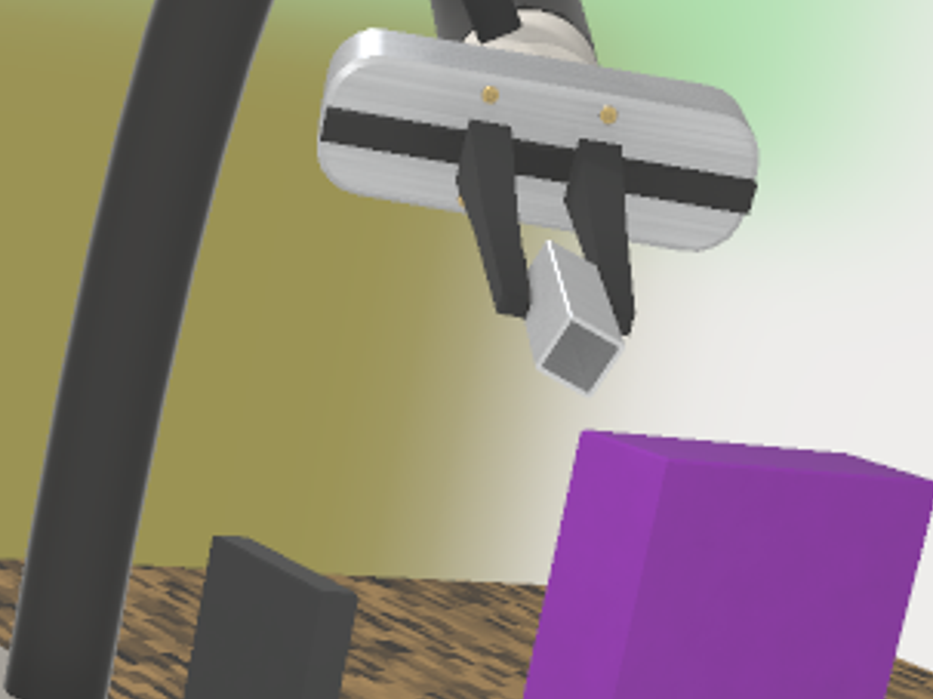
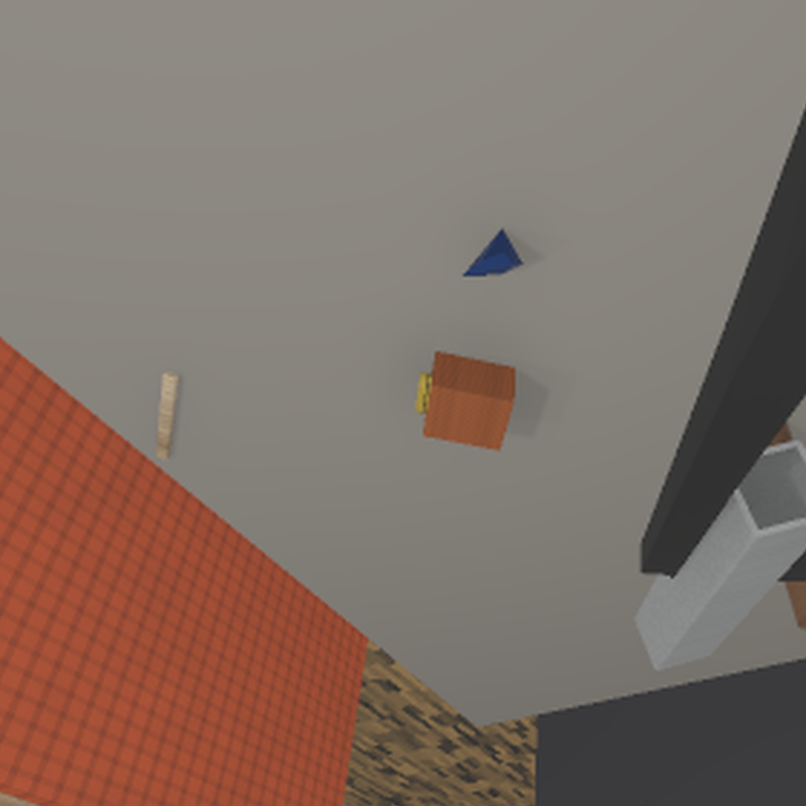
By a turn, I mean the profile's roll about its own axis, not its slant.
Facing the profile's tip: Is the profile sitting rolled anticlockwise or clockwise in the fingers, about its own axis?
clockwise

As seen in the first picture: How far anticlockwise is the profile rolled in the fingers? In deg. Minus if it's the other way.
-20

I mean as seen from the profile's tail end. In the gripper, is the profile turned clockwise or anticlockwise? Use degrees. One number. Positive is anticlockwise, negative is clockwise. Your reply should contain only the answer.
20
